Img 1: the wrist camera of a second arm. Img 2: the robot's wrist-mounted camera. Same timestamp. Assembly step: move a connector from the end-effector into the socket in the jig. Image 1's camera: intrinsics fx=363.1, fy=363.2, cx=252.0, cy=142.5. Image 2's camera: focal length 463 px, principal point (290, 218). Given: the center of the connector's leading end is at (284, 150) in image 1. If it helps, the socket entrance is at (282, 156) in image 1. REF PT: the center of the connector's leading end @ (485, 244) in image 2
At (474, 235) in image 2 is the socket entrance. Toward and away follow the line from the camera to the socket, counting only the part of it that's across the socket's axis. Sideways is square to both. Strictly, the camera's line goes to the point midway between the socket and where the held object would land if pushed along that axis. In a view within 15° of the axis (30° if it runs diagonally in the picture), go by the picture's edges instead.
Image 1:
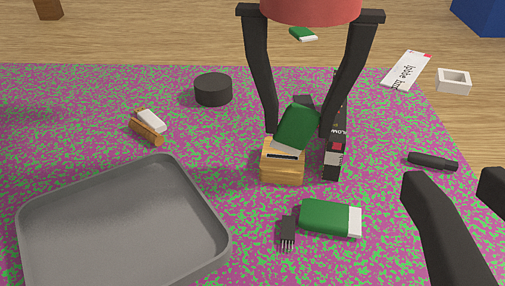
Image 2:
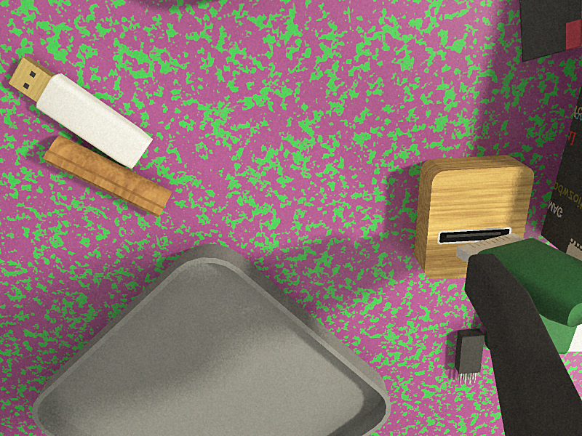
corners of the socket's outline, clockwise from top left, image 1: (267, 153), (298, 156), (297, 159), (266, 156)
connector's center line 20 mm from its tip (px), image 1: (292, 135)
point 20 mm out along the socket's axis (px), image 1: (283, 140)
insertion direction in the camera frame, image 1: [0.00, 0.78, 0.63]
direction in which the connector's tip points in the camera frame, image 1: [-0.32, 0.71, 0.62]
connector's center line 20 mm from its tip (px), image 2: (524, 265)
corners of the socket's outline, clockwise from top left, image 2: (440, 232), (509, 228), (508, 238), (439, 242)
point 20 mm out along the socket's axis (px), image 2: (495, 258)
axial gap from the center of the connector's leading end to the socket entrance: 7.7 mm
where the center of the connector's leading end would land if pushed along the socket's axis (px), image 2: (477, 235)
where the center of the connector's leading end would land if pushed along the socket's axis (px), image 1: (283, 156)

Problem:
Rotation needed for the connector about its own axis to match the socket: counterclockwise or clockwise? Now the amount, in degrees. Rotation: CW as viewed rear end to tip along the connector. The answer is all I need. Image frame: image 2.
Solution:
0°

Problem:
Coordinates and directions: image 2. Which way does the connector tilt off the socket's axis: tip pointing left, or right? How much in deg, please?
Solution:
15° left
